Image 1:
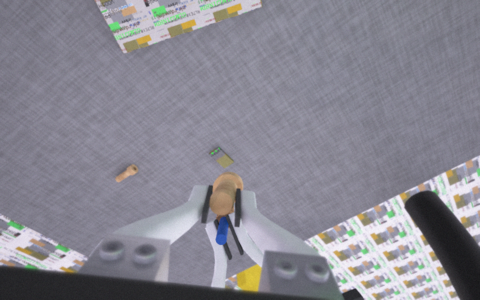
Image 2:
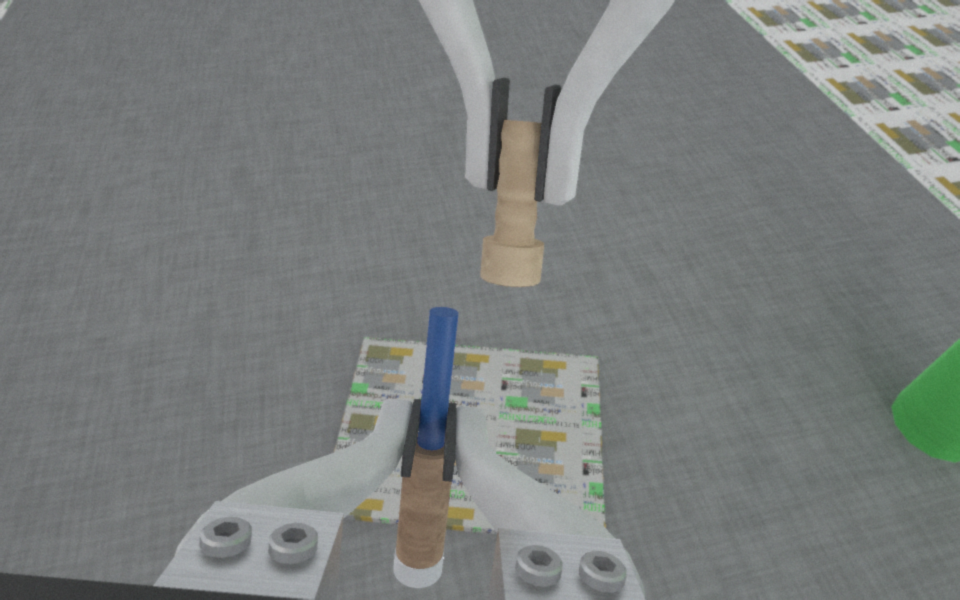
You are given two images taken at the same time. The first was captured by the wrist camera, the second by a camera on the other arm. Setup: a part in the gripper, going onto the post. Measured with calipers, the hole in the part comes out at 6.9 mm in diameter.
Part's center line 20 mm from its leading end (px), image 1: (225, 193)
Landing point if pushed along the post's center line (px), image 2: (509, 282)
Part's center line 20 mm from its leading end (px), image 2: (517, 203)
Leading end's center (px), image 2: (510, 278)
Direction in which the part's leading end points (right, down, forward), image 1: [0.05, -0.06, 1.00]
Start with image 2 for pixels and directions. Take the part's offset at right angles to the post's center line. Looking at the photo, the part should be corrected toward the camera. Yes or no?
Yes
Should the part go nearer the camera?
Yes
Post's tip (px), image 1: (221, 239)
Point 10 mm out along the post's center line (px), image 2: (448, 268)
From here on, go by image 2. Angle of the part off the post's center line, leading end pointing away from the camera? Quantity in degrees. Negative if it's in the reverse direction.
-1
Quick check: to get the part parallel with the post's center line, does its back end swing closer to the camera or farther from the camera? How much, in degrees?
1° closer
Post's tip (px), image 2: (444, 311)
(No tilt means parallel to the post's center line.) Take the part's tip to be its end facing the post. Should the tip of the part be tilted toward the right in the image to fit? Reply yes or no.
no
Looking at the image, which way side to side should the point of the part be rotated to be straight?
Left
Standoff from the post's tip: 1.1 mm
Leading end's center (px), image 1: (229, 185)
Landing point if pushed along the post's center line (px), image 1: (229, 185)
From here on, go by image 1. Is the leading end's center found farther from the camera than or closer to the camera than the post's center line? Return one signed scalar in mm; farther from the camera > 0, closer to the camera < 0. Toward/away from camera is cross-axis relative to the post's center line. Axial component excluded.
-32.0
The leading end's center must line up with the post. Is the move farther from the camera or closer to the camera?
Farther
